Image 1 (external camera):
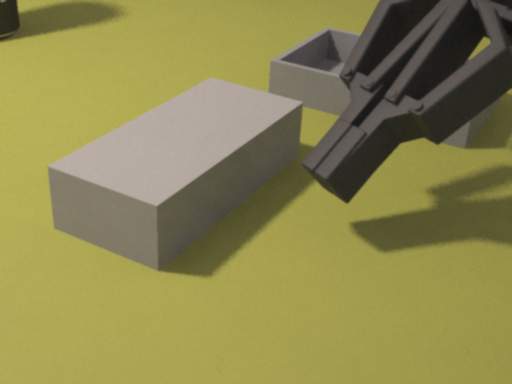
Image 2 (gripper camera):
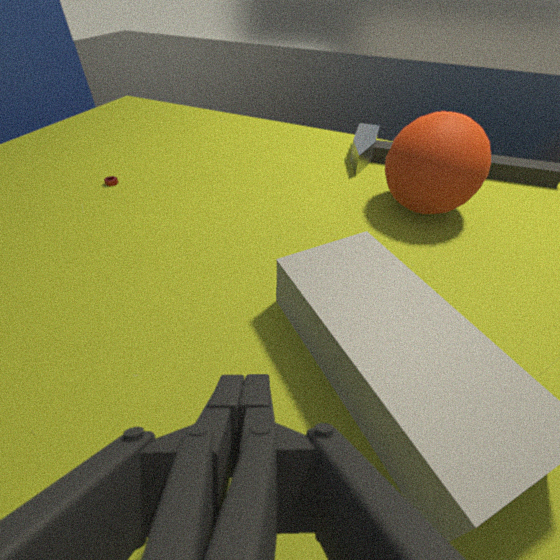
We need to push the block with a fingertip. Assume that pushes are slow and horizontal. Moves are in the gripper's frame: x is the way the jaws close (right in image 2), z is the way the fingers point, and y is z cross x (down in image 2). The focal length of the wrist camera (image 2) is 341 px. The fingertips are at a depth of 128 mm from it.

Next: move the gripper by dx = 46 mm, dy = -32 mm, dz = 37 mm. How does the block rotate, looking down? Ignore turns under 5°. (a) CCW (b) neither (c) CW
c

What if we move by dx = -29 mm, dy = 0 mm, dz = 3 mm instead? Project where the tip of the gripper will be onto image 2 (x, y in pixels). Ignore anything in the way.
[168, 402]

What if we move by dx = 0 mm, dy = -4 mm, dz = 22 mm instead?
[249, 375]
